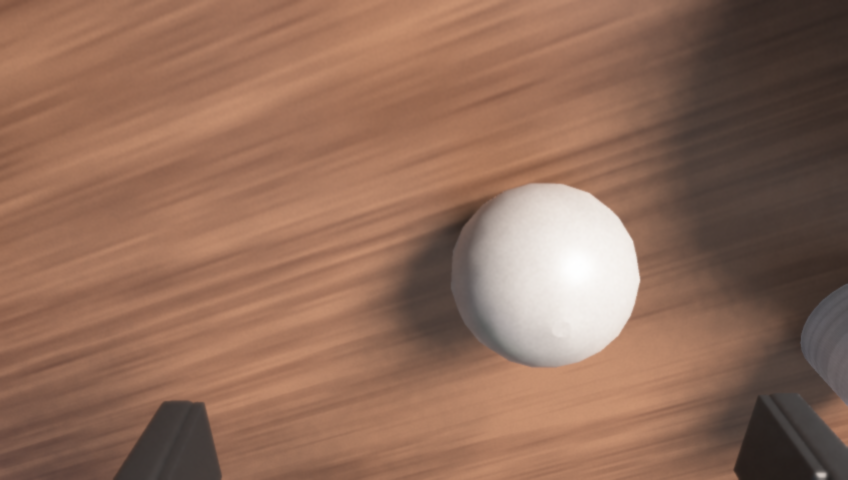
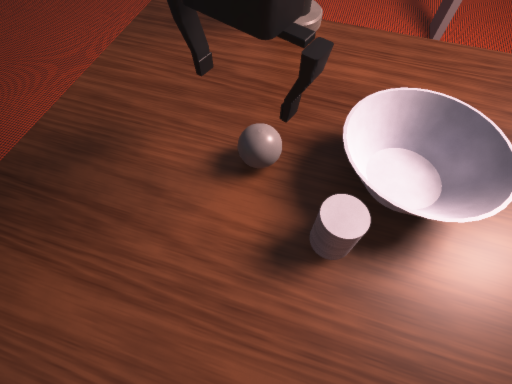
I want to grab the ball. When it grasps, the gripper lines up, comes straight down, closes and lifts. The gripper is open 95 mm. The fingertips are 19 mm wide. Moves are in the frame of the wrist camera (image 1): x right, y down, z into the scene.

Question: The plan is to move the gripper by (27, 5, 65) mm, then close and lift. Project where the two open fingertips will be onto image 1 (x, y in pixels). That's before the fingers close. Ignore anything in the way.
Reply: (387, 380) and (715, 376)

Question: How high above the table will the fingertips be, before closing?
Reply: 31 mm

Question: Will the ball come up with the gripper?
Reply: No

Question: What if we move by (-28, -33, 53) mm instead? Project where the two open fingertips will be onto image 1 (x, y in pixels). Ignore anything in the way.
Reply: (179, 251) and (533, 247)

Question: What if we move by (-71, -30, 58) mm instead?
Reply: (30, 261) and (375, 257)

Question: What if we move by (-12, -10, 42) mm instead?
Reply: (225, 341) and (604, 337)
